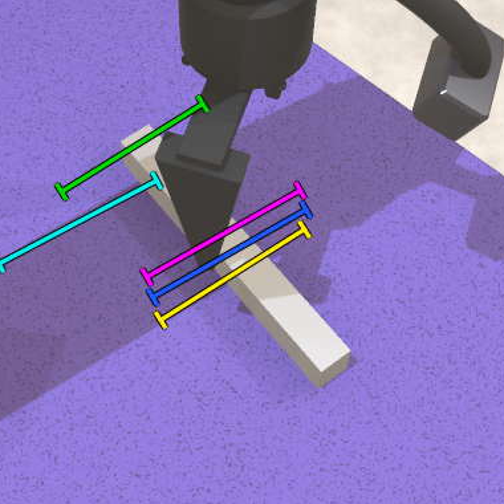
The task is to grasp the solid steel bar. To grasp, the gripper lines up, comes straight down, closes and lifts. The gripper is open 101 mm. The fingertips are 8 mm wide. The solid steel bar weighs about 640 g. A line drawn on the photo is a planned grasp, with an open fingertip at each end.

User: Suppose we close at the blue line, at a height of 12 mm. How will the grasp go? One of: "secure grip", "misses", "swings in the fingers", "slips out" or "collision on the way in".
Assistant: secure grip
